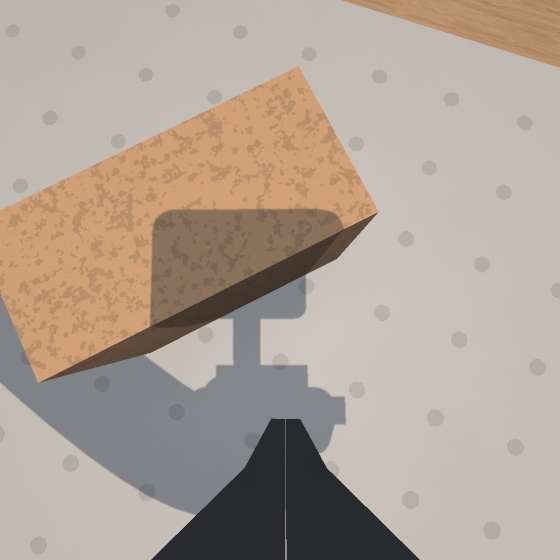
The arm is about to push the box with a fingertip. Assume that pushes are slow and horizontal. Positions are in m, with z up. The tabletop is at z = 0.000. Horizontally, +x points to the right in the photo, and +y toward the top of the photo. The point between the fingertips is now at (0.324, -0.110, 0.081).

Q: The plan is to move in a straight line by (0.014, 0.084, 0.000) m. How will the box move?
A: It slides, and turns counterclockwise by about 15° (seen from above).
